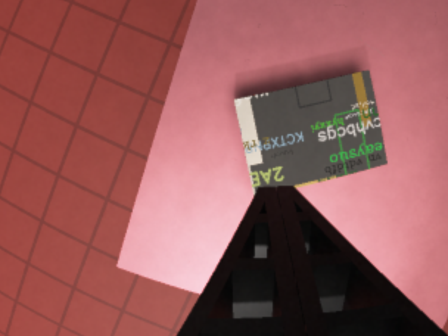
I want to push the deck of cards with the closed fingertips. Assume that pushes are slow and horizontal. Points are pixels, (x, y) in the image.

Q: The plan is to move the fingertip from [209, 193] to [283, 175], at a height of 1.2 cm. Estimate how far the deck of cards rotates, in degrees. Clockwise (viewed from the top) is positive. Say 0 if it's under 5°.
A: -12
